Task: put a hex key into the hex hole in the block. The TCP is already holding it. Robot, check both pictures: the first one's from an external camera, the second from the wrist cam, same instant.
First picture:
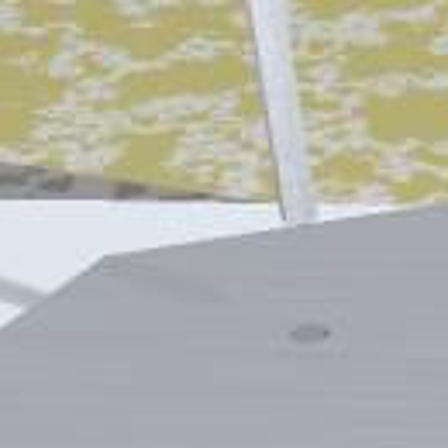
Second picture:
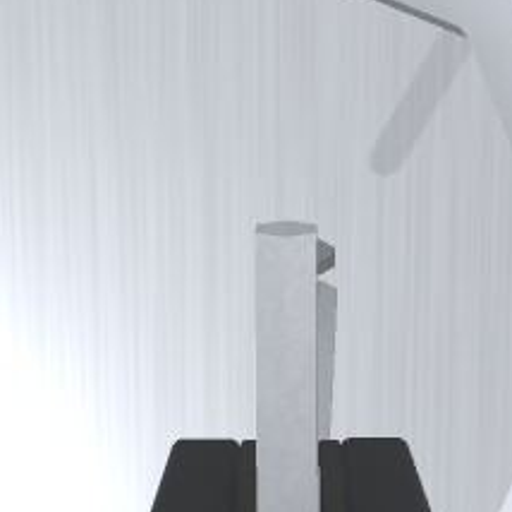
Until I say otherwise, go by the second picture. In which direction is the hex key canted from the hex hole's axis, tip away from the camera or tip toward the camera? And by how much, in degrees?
away, 4°
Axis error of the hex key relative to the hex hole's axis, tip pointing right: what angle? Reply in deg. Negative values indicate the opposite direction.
3
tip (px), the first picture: (299, 218)
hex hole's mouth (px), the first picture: (308, 333)
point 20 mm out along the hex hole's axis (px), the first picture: (294, 166)
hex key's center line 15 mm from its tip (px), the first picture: (279, 94)
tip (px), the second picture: (321, 296)
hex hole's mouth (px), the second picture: (318, 257)
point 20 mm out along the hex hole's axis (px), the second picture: (322, 315)
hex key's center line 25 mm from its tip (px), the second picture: (314, 371)
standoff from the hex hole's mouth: 13.8 mm
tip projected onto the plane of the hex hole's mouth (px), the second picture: (318, 257)
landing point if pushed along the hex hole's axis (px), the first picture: (309, 333)
